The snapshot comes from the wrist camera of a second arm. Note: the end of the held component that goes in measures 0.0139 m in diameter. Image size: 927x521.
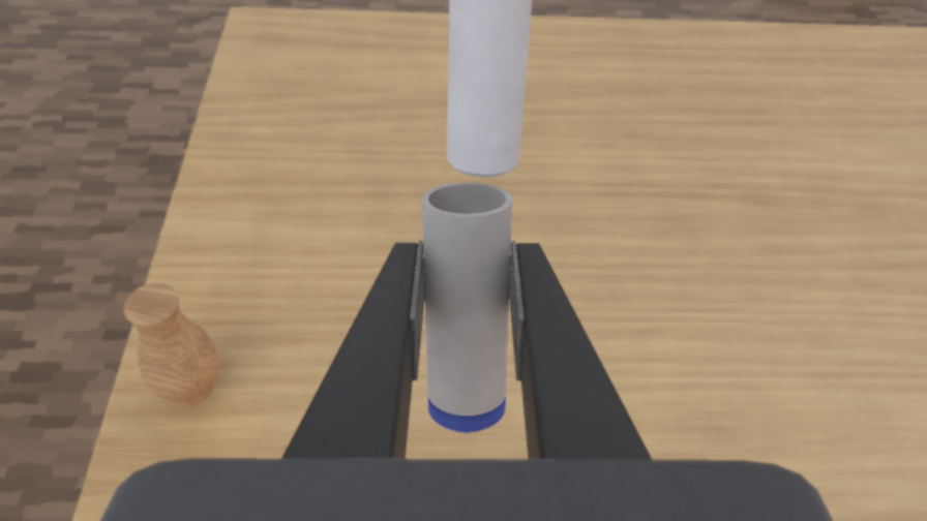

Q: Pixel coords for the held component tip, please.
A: (482, 162)
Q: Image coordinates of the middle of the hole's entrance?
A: (467, 198)
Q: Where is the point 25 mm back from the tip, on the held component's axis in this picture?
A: (489, 31)
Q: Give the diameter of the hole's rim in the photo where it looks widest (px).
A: 77 px
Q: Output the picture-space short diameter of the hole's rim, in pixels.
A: 29 px
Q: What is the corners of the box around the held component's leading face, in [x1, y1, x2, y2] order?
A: [450, 148, 515, 177]
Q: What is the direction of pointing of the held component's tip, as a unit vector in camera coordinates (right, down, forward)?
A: [-0.03, 0.83, 0.55]
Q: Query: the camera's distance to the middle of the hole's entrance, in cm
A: 13.6 cm
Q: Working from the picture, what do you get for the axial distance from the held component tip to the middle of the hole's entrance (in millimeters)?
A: 5.2 mm
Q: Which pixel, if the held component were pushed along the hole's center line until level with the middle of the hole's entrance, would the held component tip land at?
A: (482, 187)
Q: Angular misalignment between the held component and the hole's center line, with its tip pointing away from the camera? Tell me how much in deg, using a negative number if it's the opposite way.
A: +7
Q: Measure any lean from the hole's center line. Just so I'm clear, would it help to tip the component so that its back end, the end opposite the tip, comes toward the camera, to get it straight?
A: No
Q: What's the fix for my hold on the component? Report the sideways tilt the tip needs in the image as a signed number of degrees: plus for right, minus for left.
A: 2°
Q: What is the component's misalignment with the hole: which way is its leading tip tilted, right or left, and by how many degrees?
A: Left, 2 degrees
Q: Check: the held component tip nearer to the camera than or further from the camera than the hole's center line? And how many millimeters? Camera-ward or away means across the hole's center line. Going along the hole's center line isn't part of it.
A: further, 5.8 mm
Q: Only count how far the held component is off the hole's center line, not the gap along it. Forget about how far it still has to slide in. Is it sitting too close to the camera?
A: No
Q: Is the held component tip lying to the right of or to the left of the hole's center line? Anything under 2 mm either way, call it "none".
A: right
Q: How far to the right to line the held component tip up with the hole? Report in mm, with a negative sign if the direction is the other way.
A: -3.0
